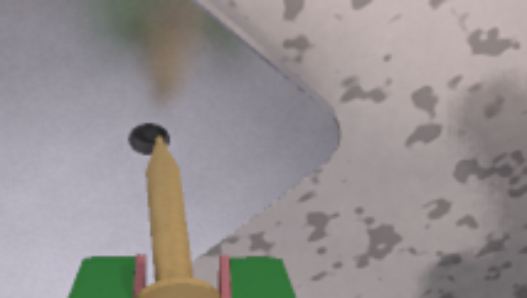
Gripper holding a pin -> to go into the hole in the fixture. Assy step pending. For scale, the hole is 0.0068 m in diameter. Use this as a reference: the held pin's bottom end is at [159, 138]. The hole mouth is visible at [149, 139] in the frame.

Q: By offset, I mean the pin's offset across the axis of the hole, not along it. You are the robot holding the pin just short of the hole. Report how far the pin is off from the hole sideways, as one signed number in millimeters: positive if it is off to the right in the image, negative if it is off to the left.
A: +1.6 mm
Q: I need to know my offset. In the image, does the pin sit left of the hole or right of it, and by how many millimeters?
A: Right of it, 1.6 mm
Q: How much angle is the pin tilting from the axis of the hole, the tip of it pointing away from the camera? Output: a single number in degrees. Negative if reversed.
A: -3
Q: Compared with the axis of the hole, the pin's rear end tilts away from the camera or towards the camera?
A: Away
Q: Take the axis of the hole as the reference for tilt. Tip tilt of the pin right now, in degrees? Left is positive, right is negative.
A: +5°
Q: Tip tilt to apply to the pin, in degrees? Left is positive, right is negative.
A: -5°
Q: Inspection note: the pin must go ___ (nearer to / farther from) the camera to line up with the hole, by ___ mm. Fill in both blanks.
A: Farther from, 3.4 mm
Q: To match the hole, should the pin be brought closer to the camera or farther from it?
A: Farther
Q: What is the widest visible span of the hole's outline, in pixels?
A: 41 px
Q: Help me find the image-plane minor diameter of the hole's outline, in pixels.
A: 32 px
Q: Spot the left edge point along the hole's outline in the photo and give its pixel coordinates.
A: [128, 139]
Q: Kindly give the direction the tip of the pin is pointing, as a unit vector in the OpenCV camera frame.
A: [-0.06, -0.52, 0.85]
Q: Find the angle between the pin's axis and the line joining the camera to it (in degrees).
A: 42 degrees
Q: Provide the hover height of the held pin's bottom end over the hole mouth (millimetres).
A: 3.9 mm
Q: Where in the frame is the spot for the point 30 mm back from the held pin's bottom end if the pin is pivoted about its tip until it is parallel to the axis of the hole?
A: [157, 278]
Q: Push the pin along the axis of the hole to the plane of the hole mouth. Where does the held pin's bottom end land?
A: [159, 123]
